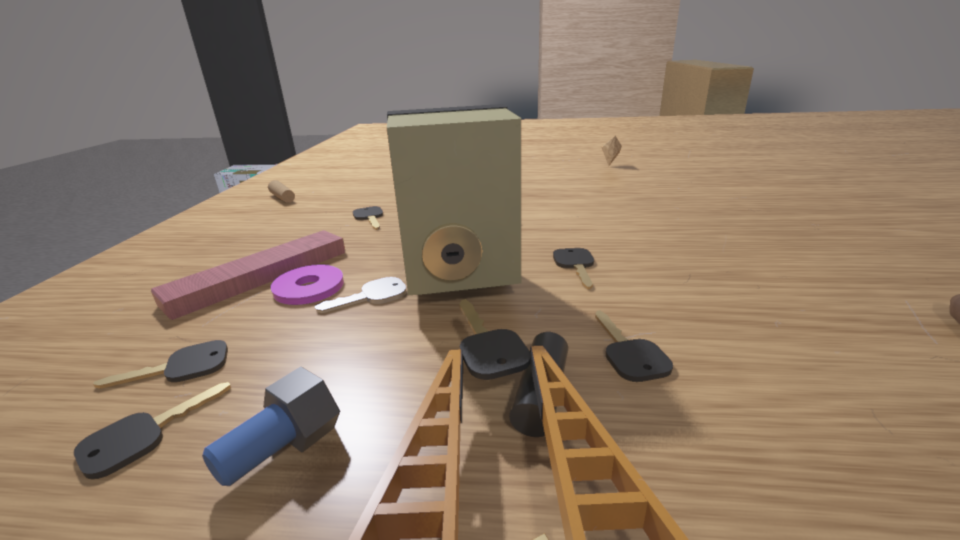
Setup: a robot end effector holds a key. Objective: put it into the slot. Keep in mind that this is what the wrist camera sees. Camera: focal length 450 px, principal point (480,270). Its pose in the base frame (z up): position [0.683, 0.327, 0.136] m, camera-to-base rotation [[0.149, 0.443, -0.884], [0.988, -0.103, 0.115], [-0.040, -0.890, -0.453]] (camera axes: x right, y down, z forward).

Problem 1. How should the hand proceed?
Tilt the key's back end 10° to the left and 3° toward the viewer, pivoting on its tip. Shift the key 14.5 mm toward the viewer. Then push it straight in.

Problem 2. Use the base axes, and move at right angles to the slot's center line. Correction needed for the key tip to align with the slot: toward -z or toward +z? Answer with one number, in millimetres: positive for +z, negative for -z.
14.3

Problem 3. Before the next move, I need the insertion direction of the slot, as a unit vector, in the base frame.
[-1.00, 0.00, 0.00]

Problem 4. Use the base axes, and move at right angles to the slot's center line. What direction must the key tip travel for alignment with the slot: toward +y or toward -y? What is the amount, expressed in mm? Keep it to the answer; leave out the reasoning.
-y, 2.1 mm

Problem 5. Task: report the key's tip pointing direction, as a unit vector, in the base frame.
[-0.98, -0.18, 0.02]

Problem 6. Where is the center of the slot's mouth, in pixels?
(452,253)

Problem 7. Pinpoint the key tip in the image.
(463,301)

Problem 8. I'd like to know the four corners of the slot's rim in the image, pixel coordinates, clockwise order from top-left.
(446,252), (458,251), (459,255), (446,256)

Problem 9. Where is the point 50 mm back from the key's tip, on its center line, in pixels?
(500,363)

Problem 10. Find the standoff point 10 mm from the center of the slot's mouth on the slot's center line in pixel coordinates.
(454,262)

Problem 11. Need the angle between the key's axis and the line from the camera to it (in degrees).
35°

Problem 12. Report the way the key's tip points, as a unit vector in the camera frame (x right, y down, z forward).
[-0.33, -0.44, 0.84]

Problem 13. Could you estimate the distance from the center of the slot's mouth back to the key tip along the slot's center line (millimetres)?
25.9 mm

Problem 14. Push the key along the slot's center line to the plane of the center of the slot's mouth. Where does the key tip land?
(458,277)

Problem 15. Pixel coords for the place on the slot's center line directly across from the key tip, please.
(457,276)

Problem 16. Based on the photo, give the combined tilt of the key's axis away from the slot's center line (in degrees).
10°
